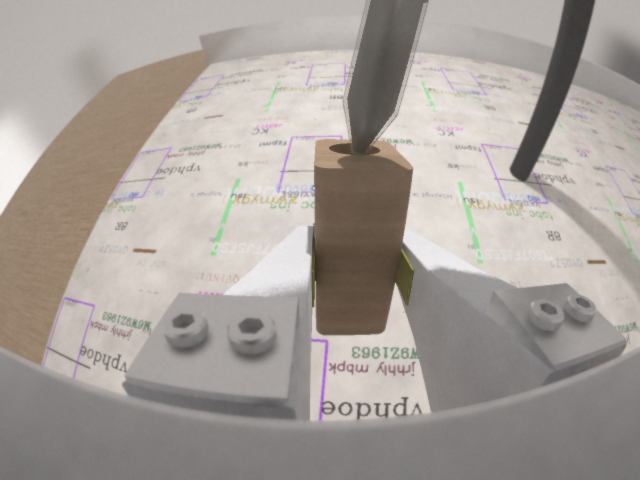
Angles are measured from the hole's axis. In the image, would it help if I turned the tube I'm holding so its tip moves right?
Yes
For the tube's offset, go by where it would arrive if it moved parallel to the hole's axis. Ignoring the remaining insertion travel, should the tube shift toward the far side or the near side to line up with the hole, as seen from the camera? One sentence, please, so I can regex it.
It should shift toward the far side.
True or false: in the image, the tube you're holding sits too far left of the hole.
False
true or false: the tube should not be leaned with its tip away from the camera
true
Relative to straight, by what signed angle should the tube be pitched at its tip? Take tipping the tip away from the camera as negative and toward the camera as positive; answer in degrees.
+2.4°
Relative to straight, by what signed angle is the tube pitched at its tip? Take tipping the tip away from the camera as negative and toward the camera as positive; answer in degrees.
-2.4°
